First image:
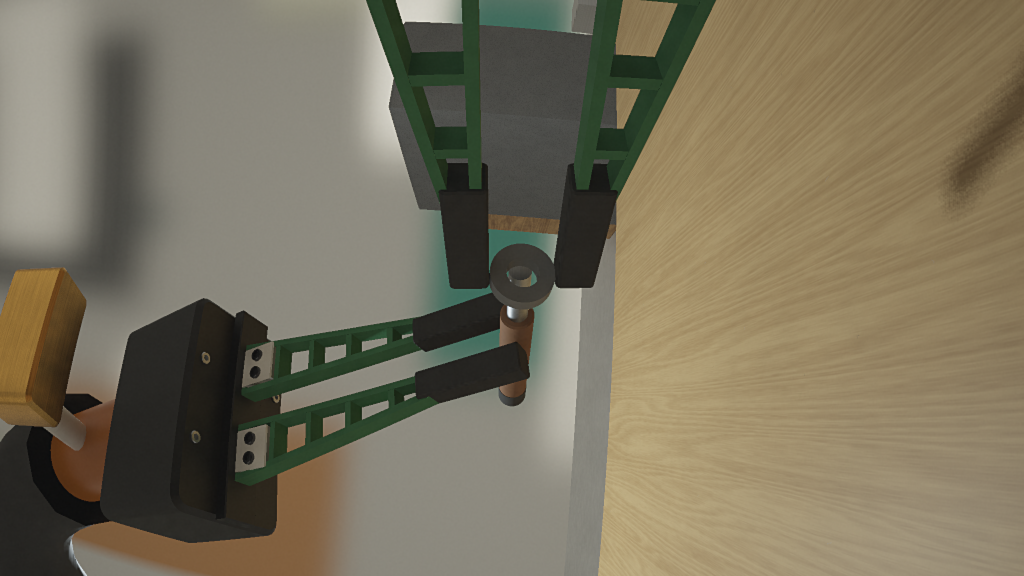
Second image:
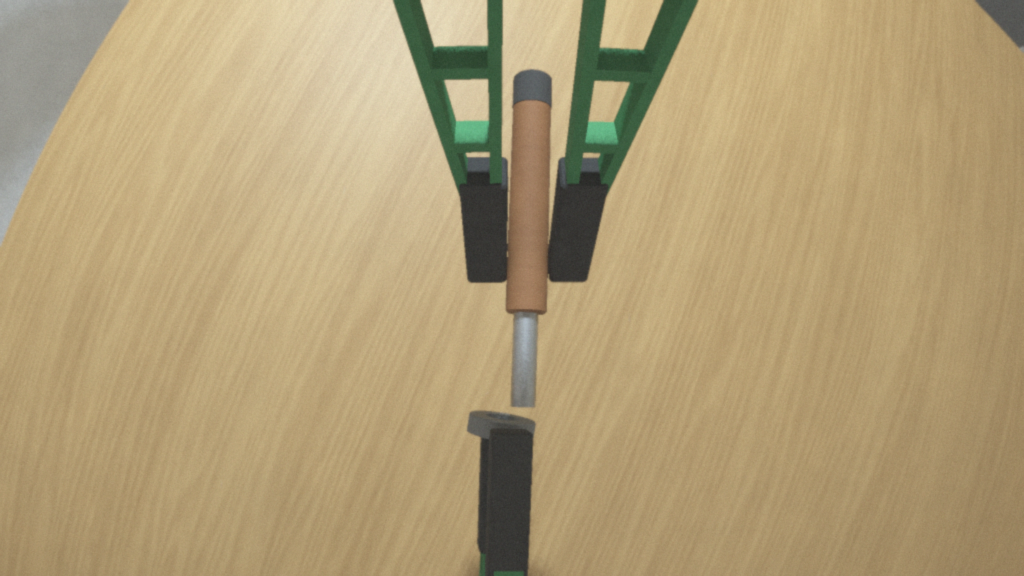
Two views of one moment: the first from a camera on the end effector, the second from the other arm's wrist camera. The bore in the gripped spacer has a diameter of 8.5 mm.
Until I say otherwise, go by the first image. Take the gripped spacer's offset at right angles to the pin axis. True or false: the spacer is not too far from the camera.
True
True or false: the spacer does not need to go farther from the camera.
False
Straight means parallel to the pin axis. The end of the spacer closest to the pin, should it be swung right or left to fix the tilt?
It should be swung right.
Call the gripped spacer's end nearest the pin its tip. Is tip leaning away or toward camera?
away
